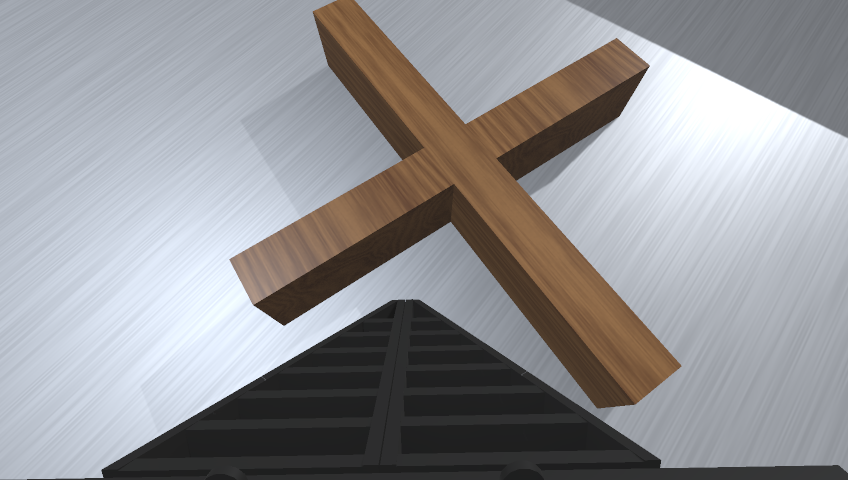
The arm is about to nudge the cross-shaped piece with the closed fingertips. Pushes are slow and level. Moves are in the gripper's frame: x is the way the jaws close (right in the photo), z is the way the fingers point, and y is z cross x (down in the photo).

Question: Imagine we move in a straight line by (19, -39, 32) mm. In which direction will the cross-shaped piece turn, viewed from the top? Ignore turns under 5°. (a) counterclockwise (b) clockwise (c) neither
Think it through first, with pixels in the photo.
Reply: The push goes from (406, 313) to (463, 162).
In the photo, it goes mostly up.
The center of mass is at (457, 175).
The push's line passes through the center of mass.
Pushing up, through the center of mass, slides it with almost no turn.
Answer: c
